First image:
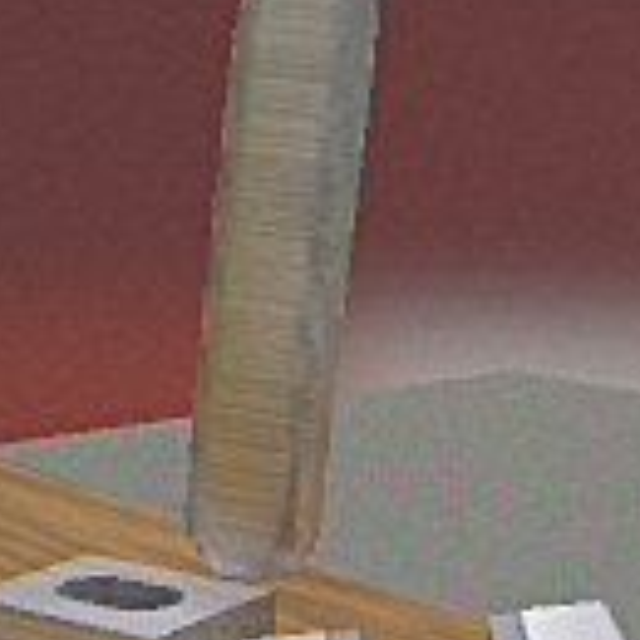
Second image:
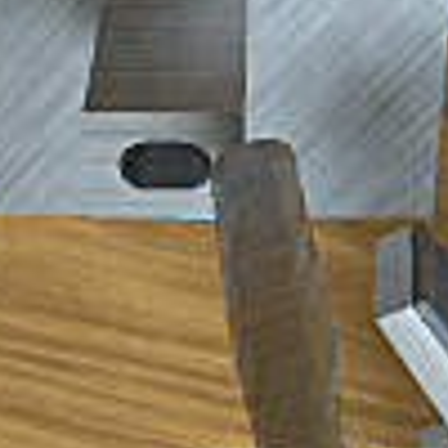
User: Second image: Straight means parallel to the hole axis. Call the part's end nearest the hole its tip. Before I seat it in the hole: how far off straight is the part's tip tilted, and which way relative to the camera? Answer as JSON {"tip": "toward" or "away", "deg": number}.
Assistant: {"tip": "away", "deg": 4}

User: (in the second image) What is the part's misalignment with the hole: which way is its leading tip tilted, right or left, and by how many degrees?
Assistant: Left, 5 degrees

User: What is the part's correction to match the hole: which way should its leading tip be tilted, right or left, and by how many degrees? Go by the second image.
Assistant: Right, 5 degrees

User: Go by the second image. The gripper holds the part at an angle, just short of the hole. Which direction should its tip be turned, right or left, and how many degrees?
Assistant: Right, 5 degrees

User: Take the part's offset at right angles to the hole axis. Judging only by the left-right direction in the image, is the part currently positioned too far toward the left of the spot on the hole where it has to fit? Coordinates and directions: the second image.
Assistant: No

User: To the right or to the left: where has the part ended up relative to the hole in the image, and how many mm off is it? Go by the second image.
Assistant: To the right, 13.0 mm

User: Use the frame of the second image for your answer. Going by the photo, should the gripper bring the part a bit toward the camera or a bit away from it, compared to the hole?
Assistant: A bit away from the camera, 4.8 mm.

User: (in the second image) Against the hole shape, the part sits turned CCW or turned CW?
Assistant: CCW

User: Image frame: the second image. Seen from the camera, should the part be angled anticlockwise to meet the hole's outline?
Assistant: No
